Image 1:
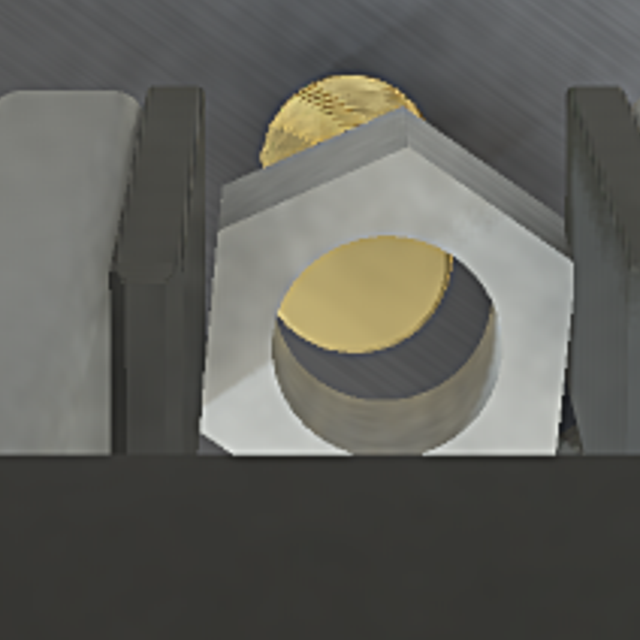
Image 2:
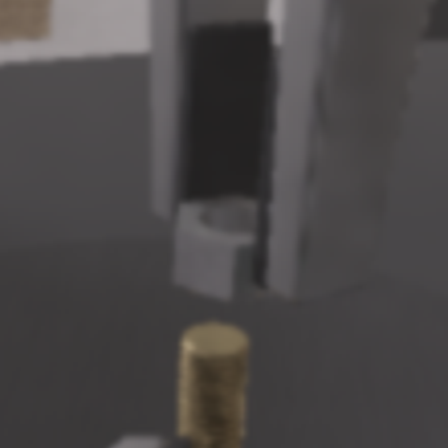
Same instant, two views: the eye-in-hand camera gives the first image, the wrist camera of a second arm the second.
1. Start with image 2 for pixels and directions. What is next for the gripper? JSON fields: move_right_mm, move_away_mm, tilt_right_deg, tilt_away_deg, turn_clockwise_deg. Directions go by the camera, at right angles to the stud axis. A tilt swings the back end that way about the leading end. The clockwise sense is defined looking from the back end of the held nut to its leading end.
{"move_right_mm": -1.3, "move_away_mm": 0.1, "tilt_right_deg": 0, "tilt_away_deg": 0, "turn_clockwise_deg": 0}
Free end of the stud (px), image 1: (355, 261)
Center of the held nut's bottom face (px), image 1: (382, 295)
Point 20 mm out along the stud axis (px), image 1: (364, 417)
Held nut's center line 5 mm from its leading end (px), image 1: (386, 333)
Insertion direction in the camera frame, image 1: [0.00, -0.14, 0.99]
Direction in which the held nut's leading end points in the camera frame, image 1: [0.00, -0.14, 0.99]
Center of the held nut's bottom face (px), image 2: (231, 275)
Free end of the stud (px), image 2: (215, 338)
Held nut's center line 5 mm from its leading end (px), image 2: (234, 234)
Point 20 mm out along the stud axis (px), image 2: (226, 177)
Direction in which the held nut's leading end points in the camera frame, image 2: [-0.10, 0.88, 0.47]
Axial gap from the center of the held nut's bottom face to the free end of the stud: 8 mm
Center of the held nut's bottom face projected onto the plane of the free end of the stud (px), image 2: (226, 339)
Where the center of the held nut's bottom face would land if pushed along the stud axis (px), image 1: (377, 237)
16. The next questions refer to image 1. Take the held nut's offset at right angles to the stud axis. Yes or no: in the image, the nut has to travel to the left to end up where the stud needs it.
Yes
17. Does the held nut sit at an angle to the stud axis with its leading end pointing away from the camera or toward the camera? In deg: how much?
0 deg
